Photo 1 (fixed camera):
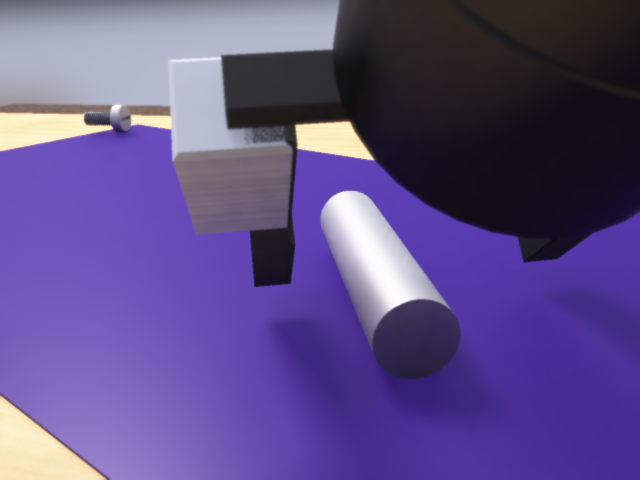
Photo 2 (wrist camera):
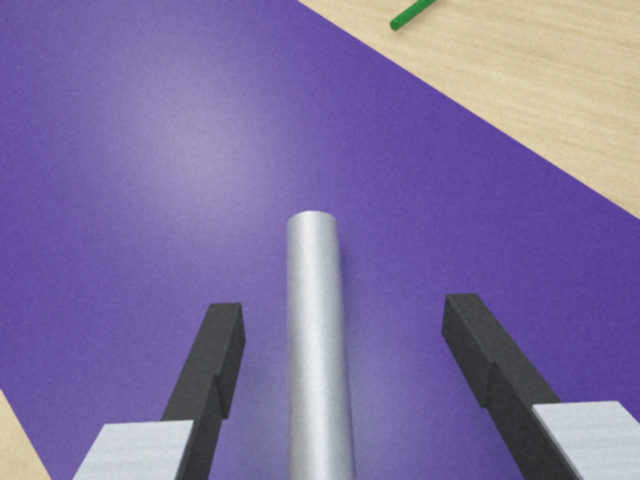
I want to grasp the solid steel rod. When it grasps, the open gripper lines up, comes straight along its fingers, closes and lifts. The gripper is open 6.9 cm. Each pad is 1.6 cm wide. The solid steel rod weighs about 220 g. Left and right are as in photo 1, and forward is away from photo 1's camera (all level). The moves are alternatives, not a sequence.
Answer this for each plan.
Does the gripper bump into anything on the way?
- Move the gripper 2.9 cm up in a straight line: No
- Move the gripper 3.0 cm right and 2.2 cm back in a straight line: Yes
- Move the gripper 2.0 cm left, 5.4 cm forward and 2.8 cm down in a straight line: Yes
